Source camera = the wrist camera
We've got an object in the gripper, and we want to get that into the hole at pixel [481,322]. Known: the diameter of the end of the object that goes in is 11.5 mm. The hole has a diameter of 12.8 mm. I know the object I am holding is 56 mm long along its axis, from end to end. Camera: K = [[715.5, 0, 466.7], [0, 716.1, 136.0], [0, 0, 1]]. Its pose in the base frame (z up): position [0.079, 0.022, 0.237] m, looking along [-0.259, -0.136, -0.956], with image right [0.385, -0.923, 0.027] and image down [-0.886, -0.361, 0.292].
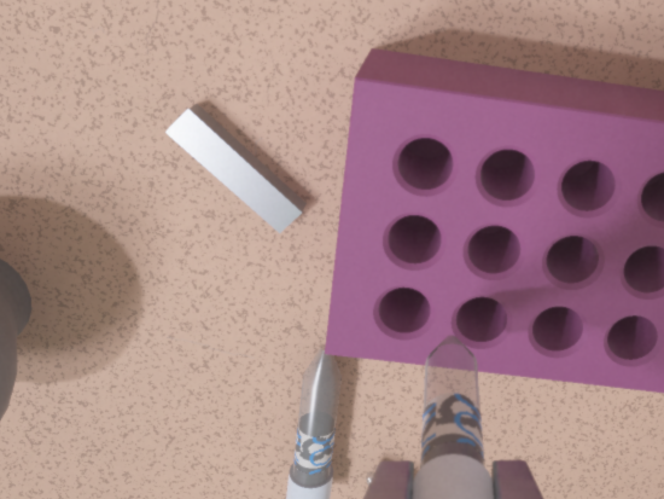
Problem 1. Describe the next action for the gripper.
Shift the object 8 mm right and 2 mm to the far side. Then push it straight in.
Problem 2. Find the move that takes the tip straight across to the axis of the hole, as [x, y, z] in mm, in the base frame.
[1.6, -7.7, 0.0]
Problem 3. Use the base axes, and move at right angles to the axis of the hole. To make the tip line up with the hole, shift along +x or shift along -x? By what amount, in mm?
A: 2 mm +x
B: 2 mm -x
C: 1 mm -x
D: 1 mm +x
A
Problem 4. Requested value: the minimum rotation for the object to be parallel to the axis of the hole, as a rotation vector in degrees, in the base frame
[0, 0, 0]
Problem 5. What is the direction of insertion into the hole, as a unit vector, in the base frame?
[0.00, 0.00, -1.00]
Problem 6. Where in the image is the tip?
(450, 340)
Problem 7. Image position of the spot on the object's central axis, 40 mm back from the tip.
(452, 465)
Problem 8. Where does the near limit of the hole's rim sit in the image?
(481, 299)
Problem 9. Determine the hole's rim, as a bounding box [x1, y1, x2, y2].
[456, 299, 507, 344]
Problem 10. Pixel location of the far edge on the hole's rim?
(482, 344)
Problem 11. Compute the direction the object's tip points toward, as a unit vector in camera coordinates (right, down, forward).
[-0.03, -0.29, 0.96]
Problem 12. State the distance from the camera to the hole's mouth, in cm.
18.3 cm
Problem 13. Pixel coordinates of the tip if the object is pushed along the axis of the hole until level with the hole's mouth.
(450, 317)
